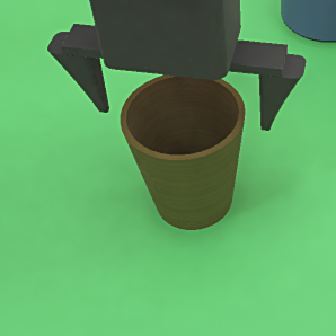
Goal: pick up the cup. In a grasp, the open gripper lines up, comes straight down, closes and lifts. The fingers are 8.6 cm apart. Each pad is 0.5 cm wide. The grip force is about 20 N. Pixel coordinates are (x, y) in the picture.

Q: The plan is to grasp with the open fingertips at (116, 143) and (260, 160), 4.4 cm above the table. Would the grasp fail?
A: No
